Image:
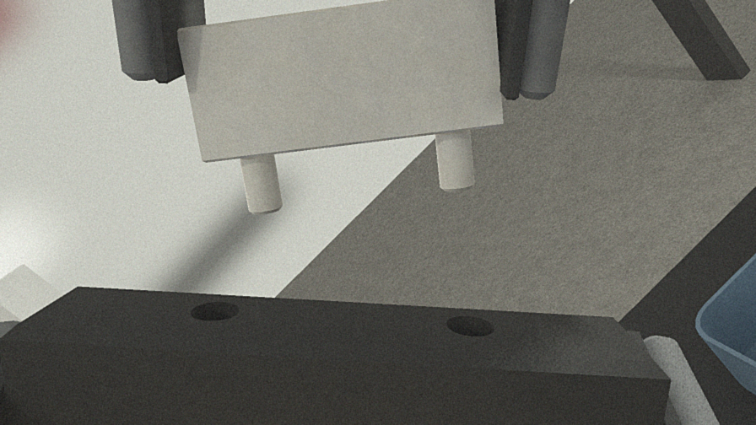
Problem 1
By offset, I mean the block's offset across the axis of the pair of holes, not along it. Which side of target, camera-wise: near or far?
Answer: Far.
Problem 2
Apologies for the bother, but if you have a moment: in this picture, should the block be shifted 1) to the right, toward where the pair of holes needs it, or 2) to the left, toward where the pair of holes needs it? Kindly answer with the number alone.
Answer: 2
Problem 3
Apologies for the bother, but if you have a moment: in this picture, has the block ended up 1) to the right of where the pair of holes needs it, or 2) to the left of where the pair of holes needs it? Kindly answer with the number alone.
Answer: 1
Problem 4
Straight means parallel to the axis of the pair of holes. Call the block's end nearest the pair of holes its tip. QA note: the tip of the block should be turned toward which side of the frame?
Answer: Left
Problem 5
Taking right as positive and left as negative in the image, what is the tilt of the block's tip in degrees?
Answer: 10°
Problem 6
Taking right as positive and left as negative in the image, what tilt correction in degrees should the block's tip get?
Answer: -10°
